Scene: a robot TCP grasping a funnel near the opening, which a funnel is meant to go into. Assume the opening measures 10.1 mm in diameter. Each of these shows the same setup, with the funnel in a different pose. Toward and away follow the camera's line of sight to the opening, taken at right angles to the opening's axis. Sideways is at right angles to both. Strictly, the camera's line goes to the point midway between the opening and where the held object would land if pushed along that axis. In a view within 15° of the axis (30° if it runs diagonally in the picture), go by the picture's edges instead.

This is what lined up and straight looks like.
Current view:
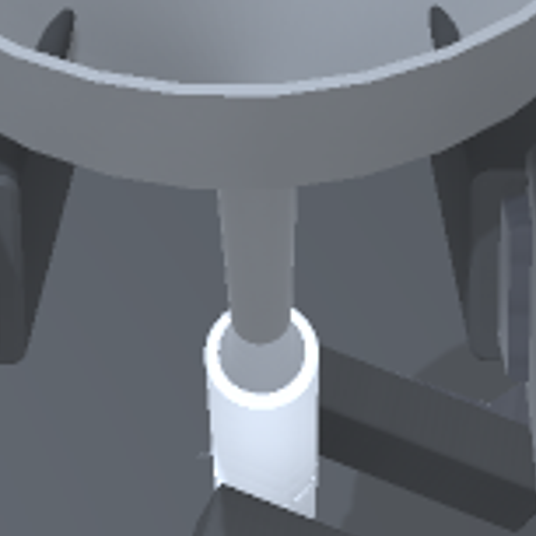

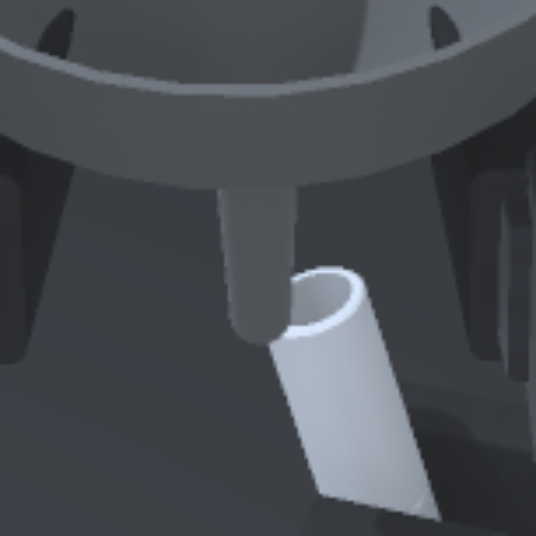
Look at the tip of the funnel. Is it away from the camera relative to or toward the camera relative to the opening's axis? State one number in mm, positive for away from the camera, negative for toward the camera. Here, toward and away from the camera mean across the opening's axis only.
-10
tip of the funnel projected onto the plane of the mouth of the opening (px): x=277, y=364

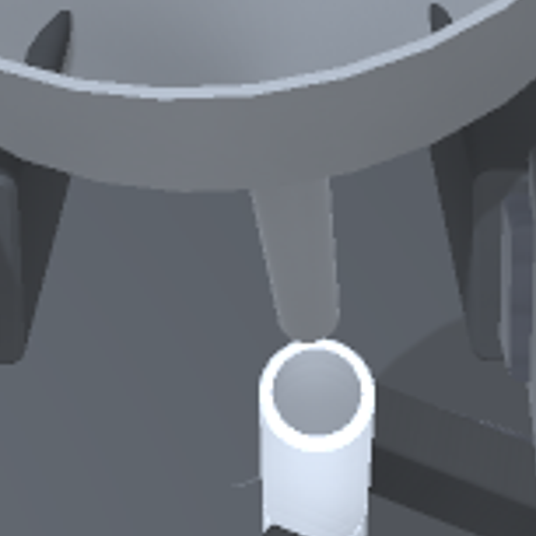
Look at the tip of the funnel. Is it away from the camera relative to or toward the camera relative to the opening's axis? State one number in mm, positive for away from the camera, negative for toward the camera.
+5
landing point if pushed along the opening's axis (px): x=308, y=351

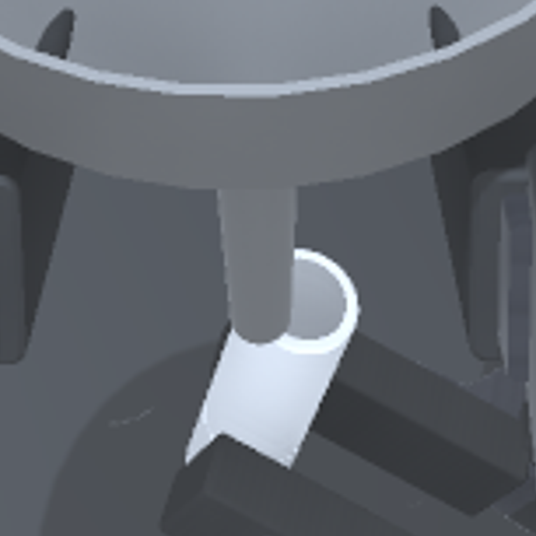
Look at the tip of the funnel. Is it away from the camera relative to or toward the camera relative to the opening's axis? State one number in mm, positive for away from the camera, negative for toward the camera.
-5
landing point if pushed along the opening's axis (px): x=257, y=323

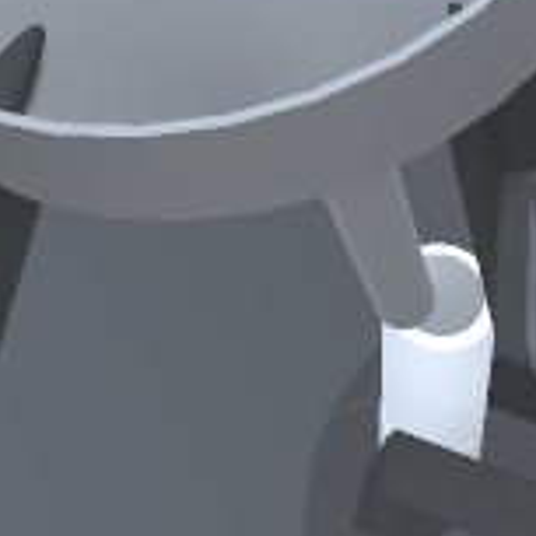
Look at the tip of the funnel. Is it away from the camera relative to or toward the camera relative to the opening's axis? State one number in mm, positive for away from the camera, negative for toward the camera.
-3
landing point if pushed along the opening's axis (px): x=404, y=318

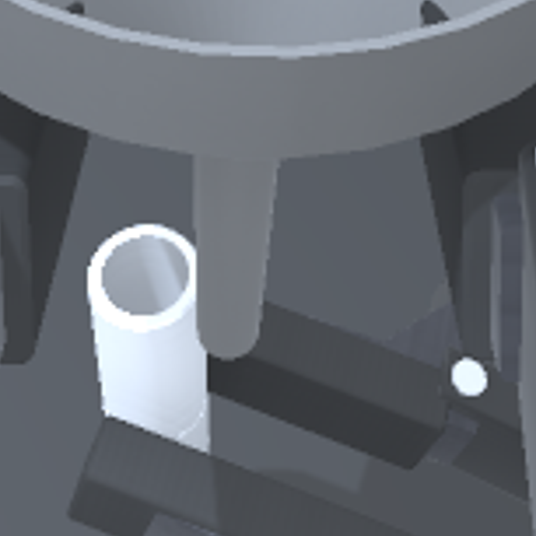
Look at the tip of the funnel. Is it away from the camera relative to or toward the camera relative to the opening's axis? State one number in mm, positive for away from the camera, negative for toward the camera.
-8
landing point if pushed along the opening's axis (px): x=227, y=331

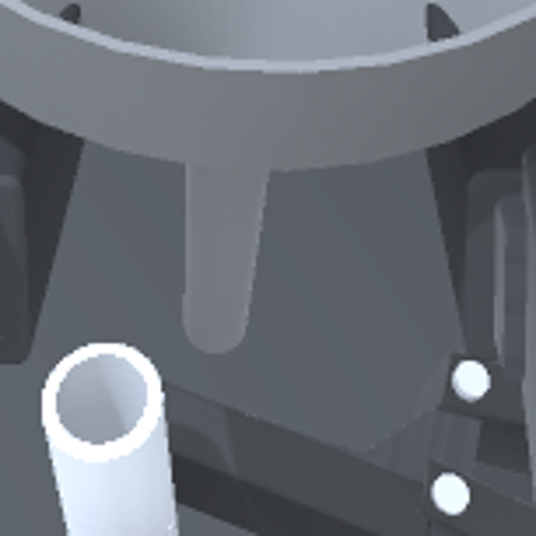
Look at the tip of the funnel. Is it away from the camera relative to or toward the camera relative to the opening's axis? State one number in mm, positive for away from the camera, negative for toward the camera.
+5
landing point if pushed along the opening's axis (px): x=216, y=336

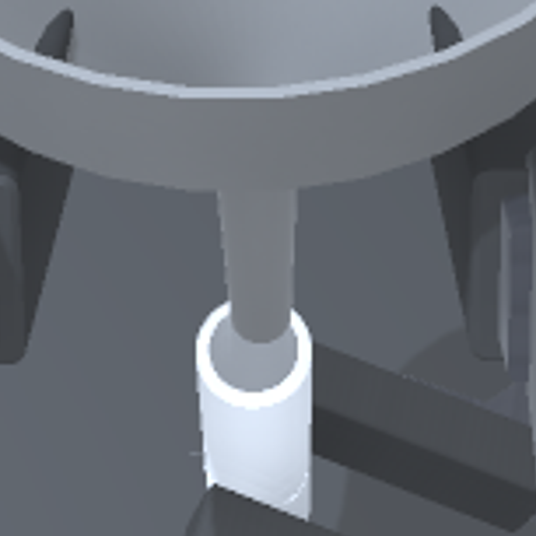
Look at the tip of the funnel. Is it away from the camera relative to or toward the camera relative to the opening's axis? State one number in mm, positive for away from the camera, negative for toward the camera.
+2
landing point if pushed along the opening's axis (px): x=261, y=331
